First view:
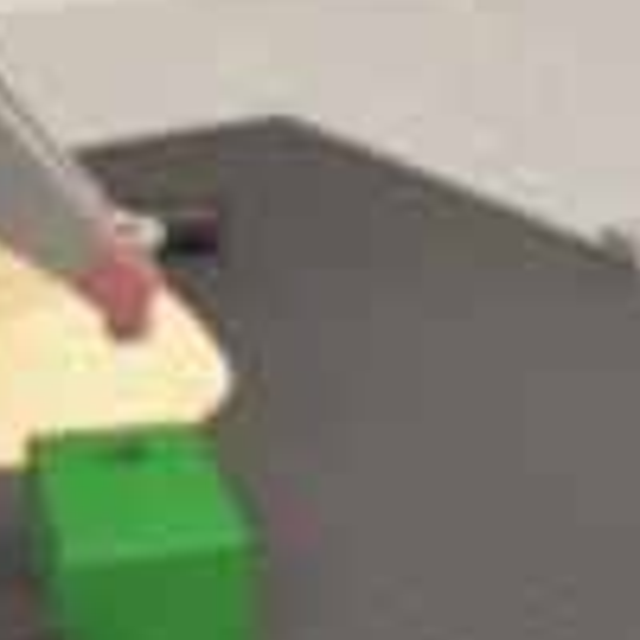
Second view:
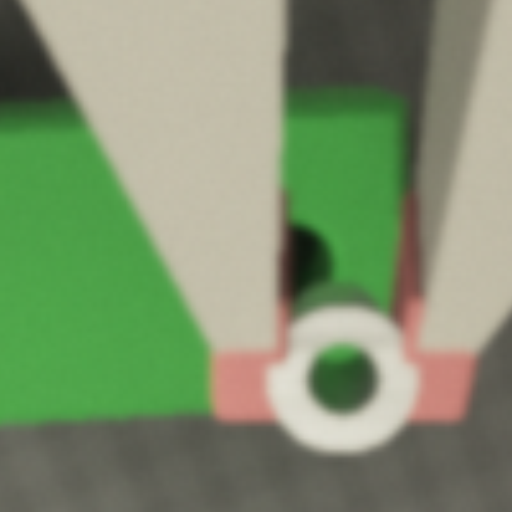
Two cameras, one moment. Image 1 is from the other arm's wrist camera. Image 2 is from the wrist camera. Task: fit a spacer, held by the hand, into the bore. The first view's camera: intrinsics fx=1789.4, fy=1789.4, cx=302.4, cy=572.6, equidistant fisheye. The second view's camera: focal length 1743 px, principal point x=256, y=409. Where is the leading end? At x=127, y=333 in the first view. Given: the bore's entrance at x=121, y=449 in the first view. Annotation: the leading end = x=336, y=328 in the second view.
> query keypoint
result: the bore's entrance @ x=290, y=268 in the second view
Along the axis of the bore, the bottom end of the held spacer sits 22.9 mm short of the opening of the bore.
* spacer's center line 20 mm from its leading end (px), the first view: x=127, y=236
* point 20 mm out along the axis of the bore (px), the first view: x=117, y=353
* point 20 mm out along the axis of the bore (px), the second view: x=308, y=300
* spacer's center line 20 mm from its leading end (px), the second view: x=342, y=376
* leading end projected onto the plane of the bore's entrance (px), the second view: x=312, y=289
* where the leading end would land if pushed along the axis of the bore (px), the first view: x=132, y=443
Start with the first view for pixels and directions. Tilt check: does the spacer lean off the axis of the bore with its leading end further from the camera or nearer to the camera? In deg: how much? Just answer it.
further, 4.9°
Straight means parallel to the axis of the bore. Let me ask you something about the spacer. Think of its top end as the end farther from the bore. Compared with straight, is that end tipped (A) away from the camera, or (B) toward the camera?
B
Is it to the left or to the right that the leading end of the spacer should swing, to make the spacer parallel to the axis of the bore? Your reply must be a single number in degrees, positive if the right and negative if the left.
1.5
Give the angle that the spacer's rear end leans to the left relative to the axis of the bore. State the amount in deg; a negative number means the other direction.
-1.5
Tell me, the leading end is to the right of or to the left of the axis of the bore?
right
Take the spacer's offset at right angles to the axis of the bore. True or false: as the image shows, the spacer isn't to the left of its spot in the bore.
True
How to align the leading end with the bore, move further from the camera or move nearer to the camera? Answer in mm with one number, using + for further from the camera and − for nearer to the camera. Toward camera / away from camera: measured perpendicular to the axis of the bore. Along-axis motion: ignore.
-2.7
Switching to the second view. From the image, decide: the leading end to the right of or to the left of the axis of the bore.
right
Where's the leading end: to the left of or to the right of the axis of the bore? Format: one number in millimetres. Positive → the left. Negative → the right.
-2.5
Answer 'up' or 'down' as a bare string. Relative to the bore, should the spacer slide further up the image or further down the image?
up
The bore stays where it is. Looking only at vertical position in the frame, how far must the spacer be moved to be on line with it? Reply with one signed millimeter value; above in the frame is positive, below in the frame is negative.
+2.4 mm
